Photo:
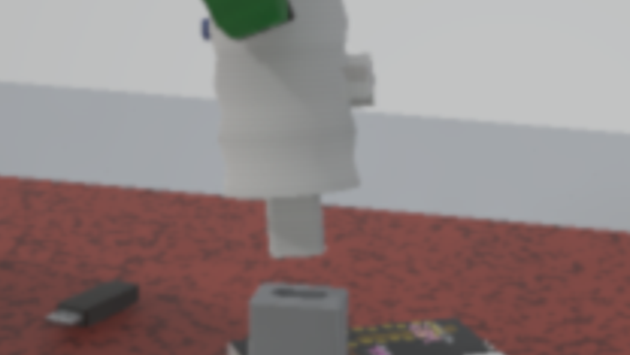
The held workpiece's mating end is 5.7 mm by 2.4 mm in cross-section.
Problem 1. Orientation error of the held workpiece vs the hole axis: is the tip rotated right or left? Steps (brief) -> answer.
Tip at (298, 254)
20 mm back along its center line: (281, 61)
If it were straight, that would be at (302, 63)
The difference has a component of 20.9 px left
At about 9.99 px/mm, that's 20.9 / 9.99 = 2.1 mm
Its upper end leans asin(2.1 / 20) = 6° that way, so its tip points right
So: right
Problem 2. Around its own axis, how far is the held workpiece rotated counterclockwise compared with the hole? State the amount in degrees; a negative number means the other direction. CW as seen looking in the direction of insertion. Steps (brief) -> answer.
Across its tip, its midline runs from (271, 255) to (324, 252)
Matched to the hole, that would run from (271, 255) to (325, 252)
So it's rolled about 1° clockwise
So: -1
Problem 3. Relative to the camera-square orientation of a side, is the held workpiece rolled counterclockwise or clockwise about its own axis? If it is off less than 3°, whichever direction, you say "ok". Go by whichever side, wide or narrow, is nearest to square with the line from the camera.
clockwise
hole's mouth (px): (299, 293)
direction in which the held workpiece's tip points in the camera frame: [0.06, 0.99, 0.14]
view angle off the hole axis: 71°
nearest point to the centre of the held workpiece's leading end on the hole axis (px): (300, 250)
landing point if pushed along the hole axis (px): (297, 298)
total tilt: 10°
